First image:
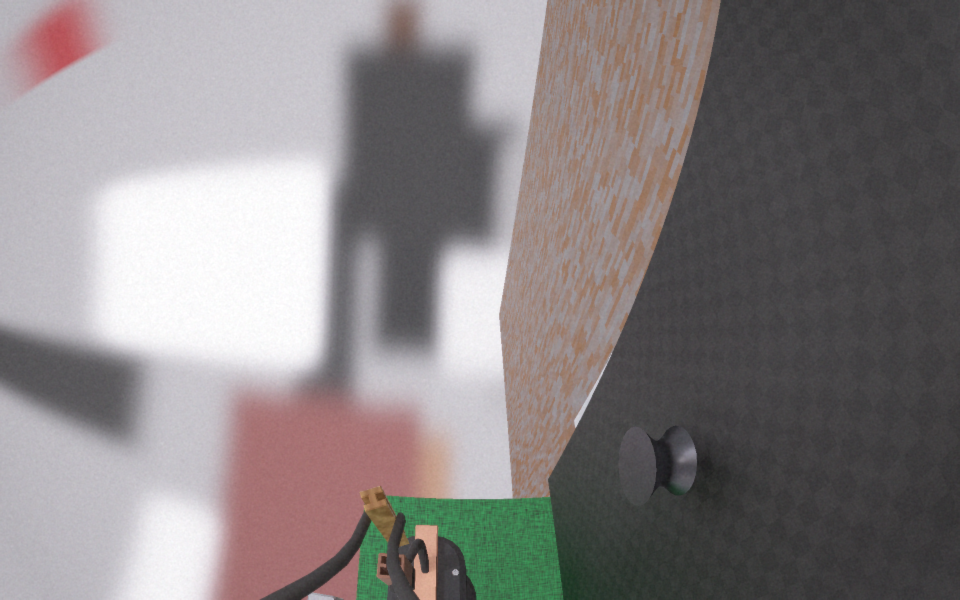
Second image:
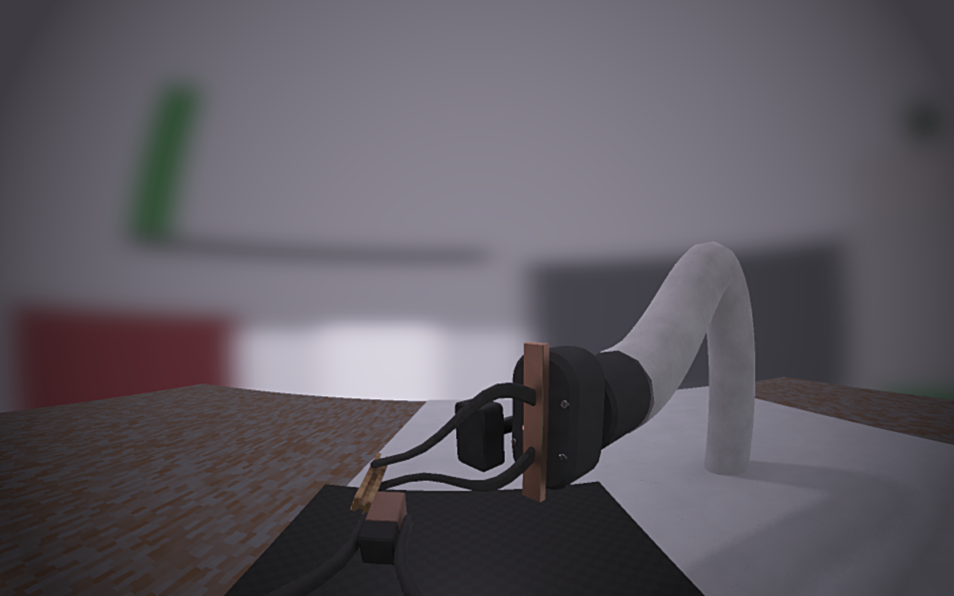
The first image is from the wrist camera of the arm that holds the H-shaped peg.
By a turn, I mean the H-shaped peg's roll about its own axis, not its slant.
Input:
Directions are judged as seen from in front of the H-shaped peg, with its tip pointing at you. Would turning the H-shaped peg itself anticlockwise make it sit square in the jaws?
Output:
yes
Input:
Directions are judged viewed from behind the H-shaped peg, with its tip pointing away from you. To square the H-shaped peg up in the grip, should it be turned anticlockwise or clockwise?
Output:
clockwise
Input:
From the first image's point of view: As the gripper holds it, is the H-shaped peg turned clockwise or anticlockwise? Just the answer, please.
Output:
anticlockwise
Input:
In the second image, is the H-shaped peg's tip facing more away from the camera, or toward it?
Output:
toward
